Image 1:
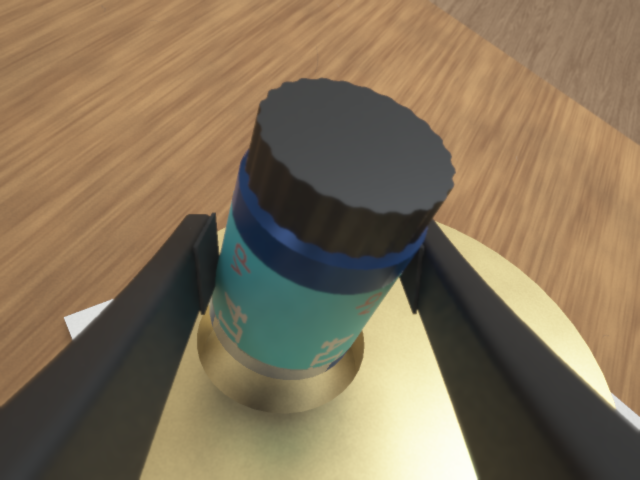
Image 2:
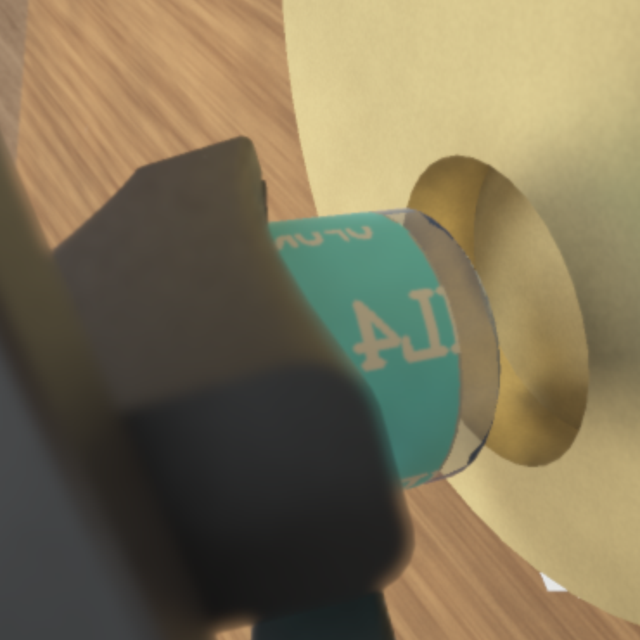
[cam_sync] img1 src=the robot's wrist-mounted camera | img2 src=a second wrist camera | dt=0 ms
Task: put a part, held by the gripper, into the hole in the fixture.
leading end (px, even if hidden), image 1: (282, 313)
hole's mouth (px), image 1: (282, 334)
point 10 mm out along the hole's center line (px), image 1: (285, 313)
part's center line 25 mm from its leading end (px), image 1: (306, 260)
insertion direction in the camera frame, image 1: [-0.13, 0.73, 0.67]
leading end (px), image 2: (420, 342)
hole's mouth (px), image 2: (480, 314)
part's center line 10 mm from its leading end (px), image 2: (364, 353)
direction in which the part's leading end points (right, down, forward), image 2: [0.91, -0.16, 0.39]
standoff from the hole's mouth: 12 mm
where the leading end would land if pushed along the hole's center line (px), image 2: (486, 321)
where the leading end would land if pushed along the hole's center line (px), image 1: (279, 338)
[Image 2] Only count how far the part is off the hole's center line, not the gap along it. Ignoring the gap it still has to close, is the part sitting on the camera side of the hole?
Yes
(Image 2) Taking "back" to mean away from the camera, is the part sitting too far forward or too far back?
too far forward
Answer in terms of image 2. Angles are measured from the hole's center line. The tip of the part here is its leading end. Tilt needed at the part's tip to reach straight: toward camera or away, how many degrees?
Toward, 9°
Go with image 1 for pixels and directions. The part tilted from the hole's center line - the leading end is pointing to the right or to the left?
left
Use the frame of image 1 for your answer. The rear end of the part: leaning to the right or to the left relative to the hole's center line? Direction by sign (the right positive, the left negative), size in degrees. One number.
10
